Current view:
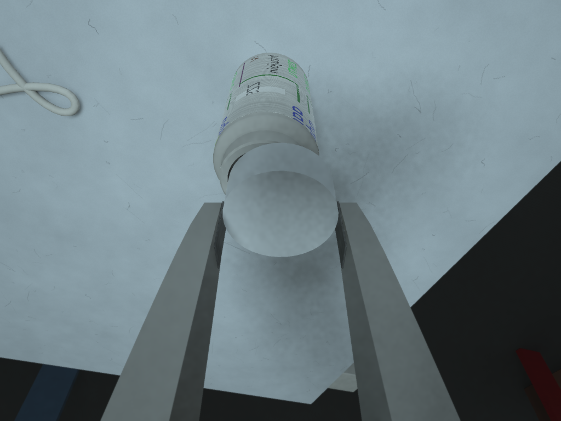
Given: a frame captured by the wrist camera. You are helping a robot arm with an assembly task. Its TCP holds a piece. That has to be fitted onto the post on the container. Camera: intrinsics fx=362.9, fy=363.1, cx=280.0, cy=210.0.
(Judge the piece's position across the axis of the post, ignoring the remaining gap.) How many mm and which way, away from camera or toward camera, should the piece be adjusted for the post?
1.0 mm toward the camera.
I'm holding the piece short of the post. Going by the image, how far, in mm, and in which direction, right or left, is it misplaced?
7.5 mm, right
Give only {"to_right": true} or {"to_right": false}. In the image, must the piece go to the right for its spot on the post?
{"to_right": false}
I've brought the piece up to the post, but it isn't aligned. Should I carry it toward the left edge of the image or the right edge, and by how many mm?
The left edge, 7.5 mm
